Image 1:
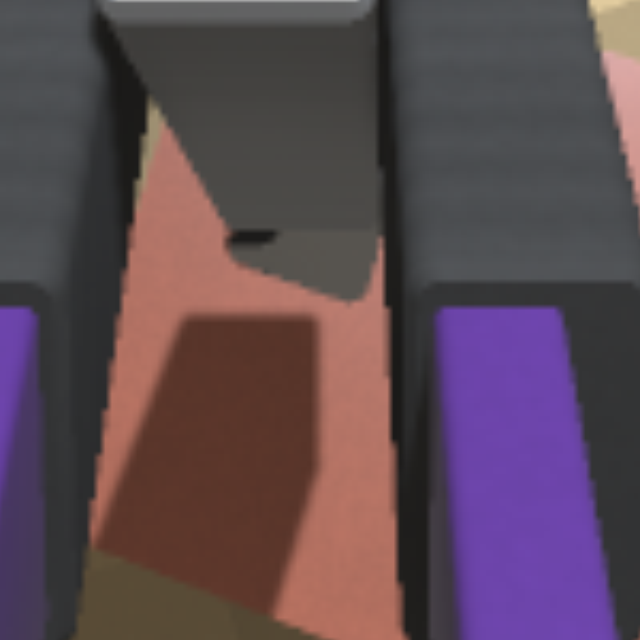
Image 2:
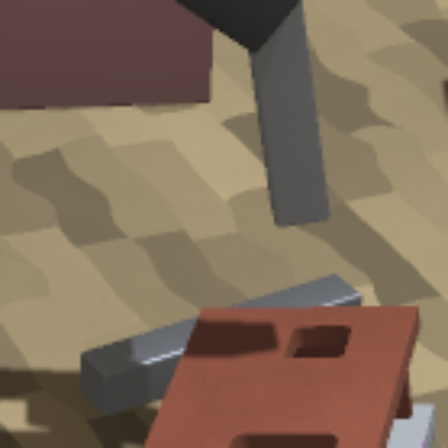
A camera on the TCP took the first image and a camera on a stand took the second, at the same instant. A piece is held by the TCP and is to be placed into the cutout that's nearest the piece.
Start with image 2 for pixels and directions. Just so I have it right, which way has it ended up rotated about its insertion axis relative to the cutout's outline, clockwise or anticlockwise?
Anticlockwise

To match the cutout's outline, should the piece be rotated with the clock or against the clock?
with
